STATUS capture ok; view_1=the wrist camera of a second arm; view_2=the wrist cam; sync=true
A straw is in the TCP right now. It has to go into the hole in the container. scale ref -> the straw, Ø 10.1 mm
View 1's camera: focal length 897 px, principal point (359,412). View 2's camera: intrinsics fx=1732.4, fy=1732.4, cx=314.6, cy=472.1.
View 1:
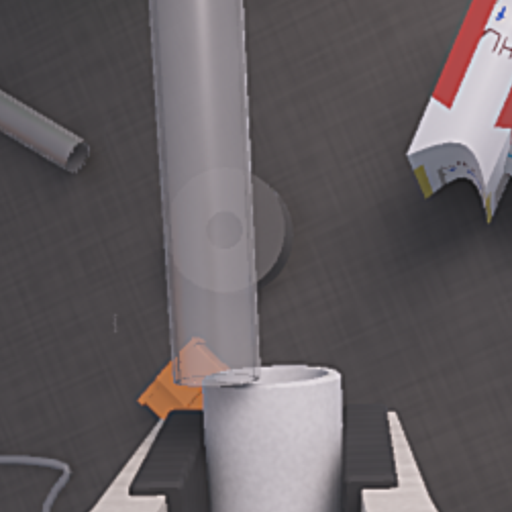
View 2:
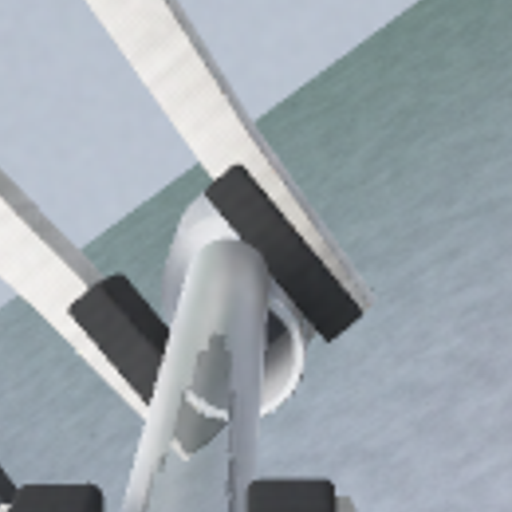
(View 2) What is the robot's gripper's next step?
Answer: Shift the straw 9.8 mm toward the bottom of the picture. Then slide it straight in.
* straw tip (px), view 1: (217,380)
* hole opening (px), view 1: (271,374)
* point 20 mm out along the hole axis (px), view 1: (264,212)
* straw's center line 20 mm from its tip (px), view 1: (207,204)
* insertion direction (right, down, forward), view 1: [0.03, 0.98, 0.18]
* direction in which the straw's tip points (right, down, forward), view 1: [0.03, 0.98, 0.18]
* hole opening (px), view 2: (236,355)
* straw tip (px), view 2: (228,279)
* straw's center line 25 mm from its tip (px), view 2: (219,329)
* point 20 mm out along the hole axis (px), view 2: (230,401)
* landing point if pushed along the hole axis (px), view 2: (228,278)
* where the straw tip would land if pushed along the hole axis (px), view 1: (217,385)
